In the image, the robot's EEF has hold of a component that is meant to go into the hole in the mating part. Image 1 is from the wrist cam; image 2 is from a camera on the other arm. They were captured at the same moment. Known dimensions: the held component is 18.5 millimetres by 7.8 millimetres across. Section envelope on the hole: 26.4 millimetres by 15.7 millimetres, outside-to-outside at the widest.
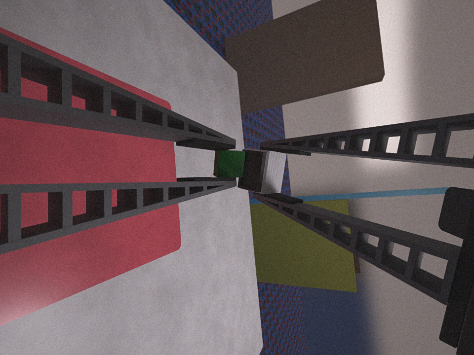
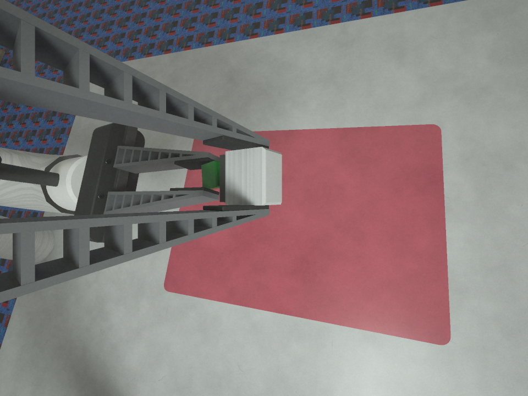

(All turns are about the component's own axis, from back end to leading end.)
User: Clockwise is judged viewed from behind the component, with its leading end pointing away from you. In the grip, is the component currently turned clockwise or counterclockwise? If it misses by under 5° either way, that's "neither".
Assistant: clockwise
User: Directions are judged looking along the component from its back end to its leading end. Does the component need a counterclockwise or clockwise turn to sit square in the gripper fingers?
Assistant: counterclockwise
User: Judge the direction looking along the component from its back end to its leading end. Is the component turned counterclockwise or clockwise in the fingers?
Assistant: clockwise
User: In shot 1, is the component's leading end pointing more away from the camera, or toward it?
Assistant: away
